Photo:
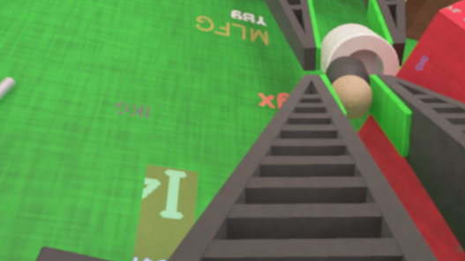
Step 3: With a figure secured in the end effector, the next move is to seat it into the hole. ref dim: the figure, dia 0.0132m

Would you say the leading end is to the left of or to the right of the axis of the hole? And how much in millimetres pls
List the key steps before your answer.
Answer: Leading end at (346, 75), hole at (363, 69)
Gap along the axis ≈ 6.0 mm
Pushed straight in, it lands at (343, 71)
Its miss has a component of 20.2 px to the left
Scale that way ≈ 3.05 px/mm
Offset = 20.2 / 3.05 = 6.6 mm
Answer: Left, 6.6 mm
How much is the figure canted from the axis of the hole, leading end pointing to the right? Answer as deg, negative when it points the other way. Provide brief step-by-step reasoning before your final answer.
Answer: Leading end at (346, 75)
20 mm back along its center line: (349, 93)
If it were straight, that would be at (359, 93)
The difference has a component of 9.4 px to the left
At about 3.63 px/mm, that's 9.4 / 3.63 = 2.6 mm
Its tail end leans asin(2.6 / 20) = 7° that way, so its leading end points to the right
Answer: 7
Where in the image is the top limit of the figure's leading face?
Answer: (346, 57)
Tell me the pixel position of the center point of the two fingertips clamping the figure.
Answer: (347, 92)
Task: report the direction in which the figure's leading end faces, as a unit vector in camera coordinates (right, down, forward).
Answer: [0.10, -0.24, 0.97]
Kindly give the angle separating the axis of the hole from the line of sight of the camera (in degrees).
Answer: 18°
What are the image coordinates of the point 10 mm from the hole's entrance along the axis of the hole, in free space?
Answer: (370, 77)
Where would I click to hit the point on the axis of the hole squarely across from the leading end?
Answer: (367, 74)
